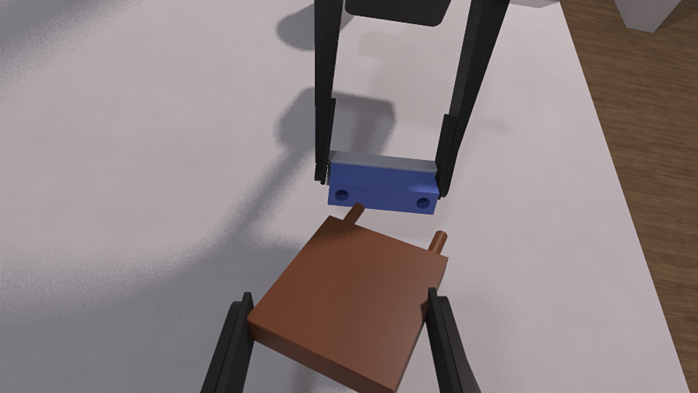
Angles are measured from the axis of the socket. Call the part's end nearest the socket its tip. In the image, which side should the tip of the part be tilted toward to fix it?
Left

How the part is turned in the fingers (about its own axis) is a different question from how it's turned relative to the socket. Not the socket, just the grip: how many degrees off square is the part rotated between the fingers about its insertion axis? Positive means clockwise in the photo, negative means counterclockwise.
4°

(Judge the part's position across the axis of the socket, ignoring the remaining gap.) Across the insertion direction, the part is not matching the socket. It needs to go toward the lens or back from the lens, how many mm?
Toward the lens, 1.6 mm.

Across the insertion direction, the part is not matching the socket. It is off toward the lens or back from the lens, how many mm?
Back from the lens, 1.6 mm.

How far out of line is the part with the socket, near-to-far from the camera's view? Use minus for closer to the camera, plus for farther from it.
+1.6 mm

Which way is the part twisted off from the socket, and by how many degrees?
Counterclockwise, 3°

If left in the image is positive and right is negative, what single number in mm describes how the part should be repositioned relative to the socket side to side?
+6.0 mm

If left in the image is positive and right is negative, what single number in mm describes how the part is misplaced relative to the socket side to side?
-6.0 mm
